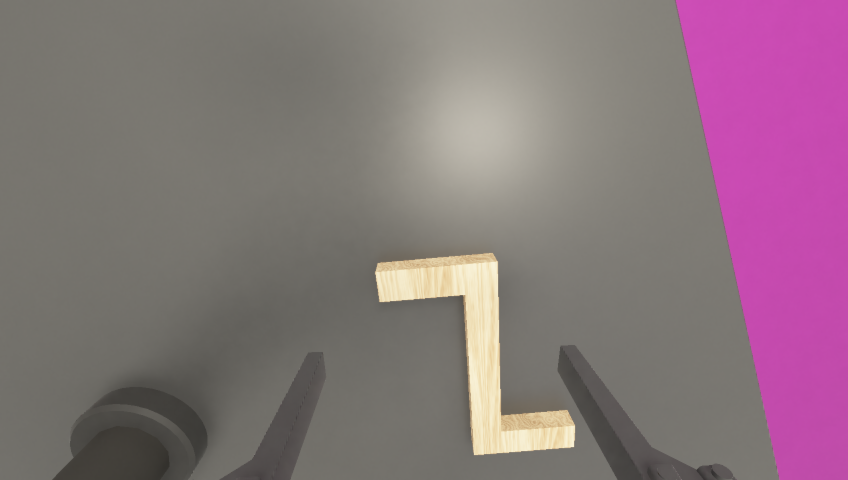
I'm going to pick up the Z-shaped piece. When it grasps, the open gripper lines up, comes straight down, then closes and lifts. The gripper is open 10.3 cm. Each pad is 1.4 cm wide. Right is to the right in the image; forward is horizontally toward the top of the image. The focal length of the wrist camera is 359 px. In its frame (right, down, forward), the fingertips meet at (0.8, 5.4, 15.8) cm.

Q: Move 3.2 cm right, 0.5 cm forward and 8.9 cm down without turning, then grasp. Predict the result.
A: A finger hits the Z-shaped piece on the way in.

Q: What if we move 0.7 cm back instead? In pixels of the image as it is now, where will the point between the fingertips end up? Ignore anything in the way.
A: (441, 374)

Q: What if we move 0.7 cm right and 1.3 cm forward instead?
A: (459, 336)
